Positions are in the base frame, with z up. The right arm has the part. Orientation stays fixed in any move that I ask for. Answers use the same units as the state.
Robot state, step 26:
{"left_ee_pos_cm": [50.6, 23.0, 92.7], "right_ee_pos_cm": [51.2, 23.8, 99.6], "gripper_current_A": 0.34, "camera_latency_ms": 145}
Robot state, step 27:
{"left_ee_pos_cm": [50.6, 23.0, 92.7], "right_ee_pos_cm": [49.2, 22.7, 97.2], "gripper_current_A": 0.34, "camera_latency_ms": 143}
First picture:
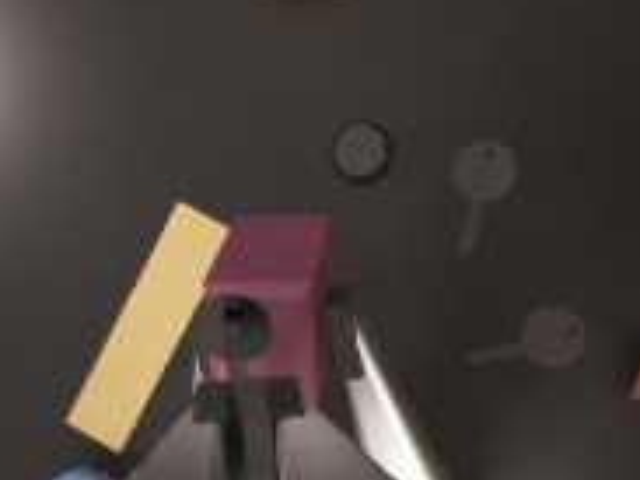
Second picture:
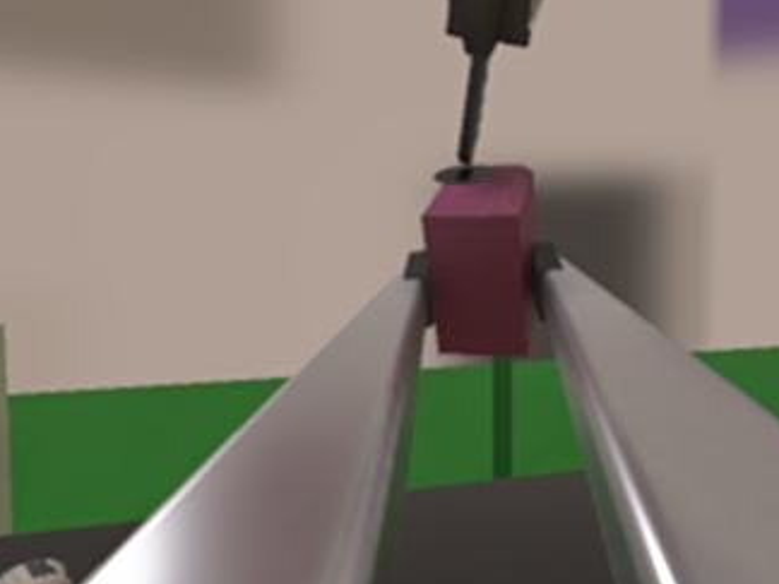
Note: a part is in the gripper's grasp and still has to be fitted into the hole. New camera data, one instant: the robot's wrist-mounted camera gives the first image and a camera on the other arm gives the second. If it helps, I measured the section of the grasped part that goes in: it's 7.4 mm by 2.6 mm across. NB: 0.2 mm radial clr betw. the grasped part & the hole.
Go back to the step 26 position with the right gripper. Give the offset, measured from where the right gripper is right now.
[2.0, 1.1, 2.4]
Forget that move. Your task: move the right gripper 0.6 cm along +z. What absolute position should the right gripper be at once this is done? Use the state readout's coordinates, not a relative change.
[49.2, 22.7, 97.8]
